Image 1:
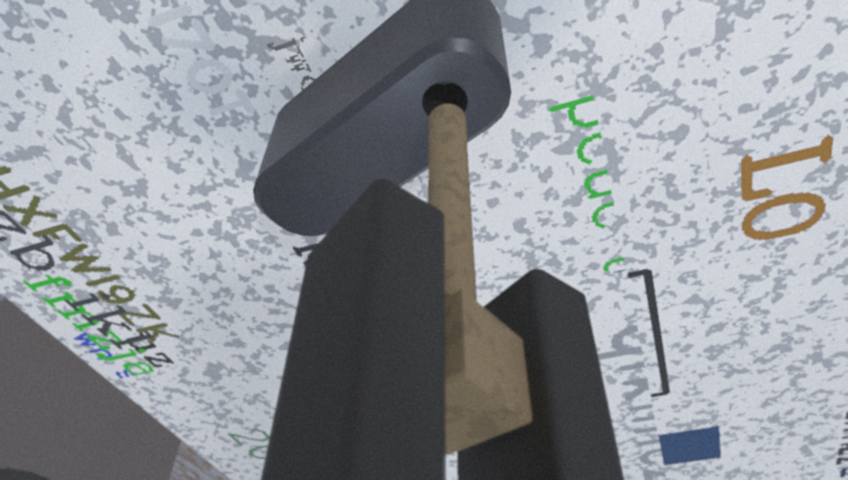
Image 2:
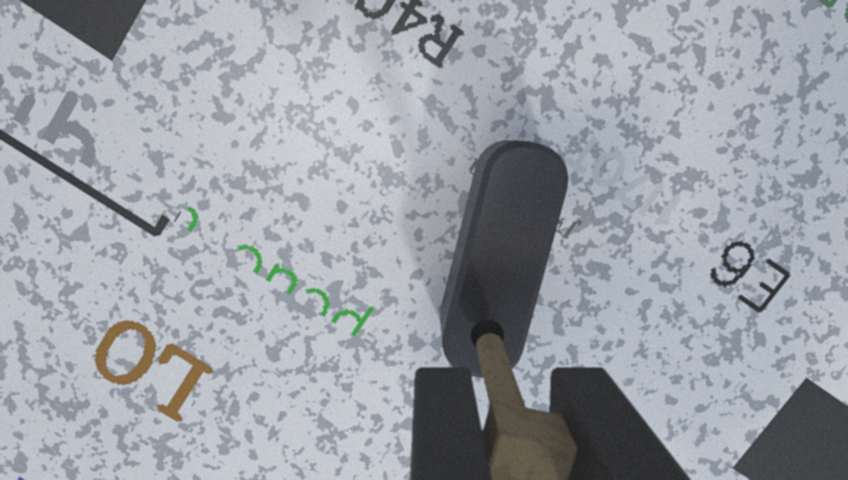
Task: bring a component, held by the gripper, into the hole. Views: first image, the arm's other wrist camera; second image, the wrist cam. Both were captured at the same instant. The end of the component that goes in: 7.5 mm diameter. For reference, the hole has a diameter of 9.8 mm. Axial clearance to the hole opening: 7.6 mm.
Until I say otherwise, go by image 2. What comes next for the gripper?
It's lined up and straight, so push it straight in.
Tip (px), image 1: (447, 120)
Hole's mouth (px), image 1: (444, 102)
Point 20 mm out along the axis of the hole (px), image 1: (445, 159)
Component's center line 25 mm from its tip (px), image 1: (449, 199)
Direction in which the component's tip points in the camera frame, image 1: [0.01, -0.70, 0.71]
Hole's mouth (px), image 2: (487, 335)
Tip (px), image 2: (489, 346)
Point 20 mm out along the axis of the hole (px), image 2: (494, 359)
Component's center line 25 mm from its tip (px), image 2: (499, 381)
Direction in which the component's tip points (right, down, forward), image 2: [0.00, -0.18, 0.98]
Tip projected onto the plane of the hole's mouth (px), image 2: (487, 337)
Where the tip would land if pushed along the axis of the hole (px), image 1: (447, 100)
